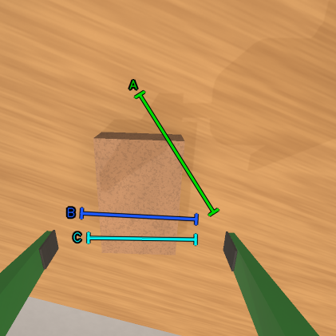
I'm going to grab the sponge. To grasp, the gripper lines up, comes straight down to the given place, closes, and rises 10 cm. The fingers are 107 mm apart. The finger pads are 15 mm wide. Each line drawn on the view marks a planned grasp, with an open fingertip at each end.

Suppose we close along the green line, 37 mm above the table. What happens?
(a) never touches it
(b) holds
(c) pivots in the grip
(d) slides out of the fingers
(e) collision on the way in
a
